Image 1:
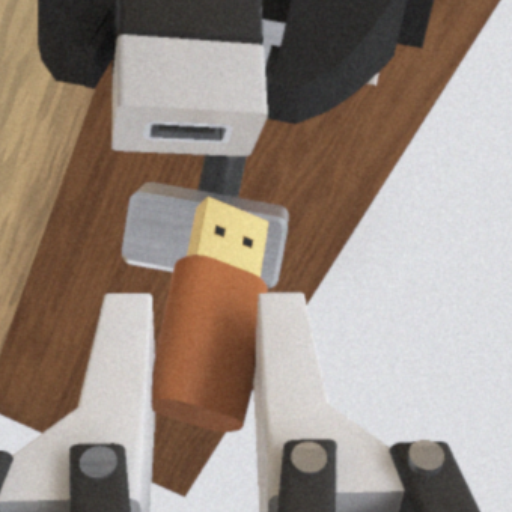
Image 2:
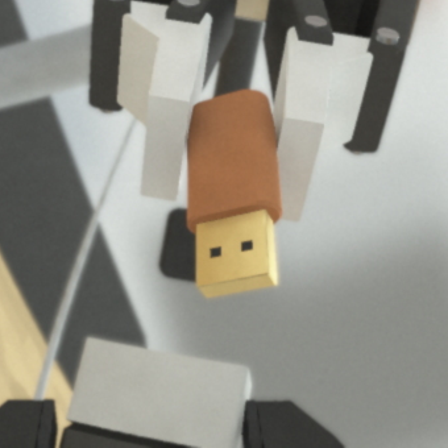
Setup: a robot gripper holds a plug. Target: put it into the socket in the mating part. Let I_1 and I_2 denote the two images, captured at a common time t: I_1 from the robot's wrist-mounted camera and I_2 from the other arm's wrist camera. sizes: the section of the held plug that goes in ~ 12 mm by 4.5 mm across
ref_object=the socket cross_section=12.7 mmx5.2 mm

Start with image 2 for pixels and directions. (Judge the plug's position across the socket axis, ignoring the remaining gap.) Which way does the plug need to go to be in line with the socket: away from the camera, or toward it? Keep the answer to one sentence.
It needs to go away from the camera.
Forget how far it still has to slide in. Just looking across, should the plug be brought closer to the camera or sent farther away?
farther away
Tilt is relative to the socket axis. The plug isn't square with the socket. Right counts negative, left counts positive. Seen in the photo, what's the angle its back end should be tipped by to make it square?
-11°
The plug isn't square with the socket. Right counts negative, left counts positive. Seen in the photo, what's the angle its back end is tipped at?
11°
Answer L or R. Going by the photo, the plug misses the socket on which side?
R
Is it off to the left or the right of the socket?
right
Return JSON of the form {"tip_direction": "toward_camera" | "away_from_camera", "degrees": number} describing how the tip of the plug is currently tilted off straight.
{"tip_direction": "toward_camera", "degrees": 11}
